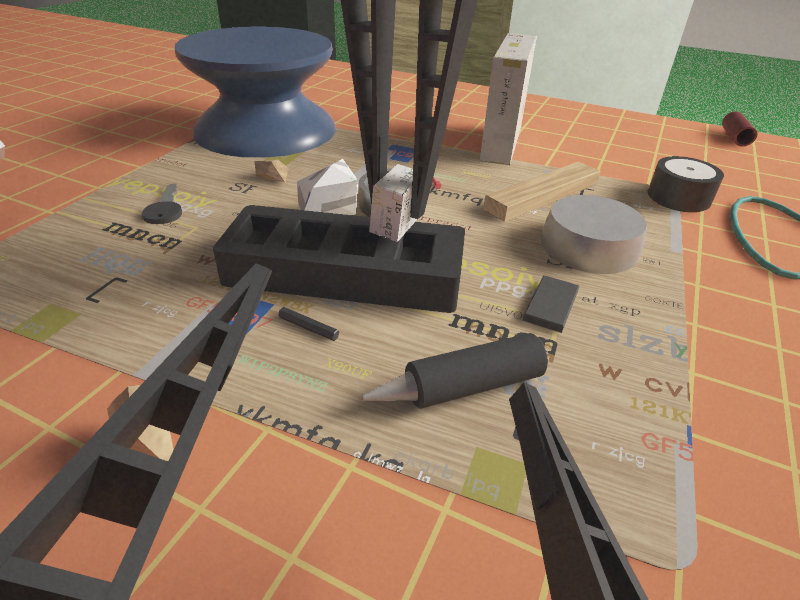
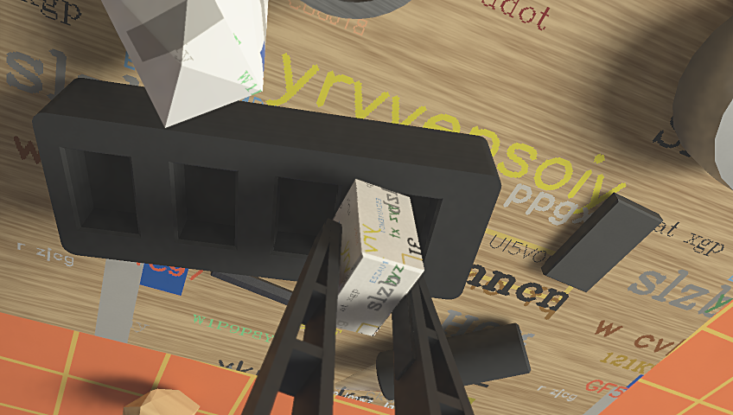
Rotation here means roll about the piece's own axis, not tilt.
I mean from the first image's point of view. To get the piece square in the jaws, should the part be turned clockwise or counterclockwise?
clockwise
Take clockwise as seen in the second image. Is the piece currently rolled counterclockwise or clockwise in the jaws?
counterclockwise
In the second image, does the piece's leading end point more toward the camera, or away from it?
away
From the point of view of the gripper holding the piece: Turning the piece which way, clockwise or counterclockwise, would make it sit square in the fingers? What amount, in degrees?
clockwise, 3°
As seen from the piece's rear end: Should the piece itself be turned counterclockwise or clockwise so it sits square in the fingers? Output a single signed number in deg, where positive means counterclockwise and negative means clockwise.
-3
